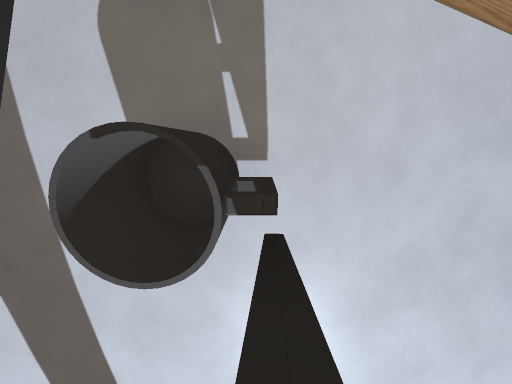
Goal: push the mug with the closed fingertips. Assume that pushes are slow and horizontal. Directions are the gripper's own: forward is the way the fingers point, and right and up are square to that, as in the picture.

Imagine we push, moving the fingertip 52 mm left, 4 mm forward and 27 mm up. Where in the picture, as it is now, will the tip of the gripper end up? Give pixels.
(194, 202)

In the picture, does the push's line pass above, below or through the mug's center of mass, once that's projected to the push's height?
Through it

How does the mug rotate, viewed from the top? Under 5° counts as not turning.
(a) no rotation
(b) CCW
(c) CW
a

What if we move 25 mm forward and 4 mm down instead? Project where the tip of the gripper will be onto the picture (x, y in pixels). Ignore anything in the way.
(271, 228)

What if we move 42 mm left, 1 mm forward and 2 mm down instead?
(211, 243)

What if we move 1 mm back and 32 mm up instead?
(275, 199)
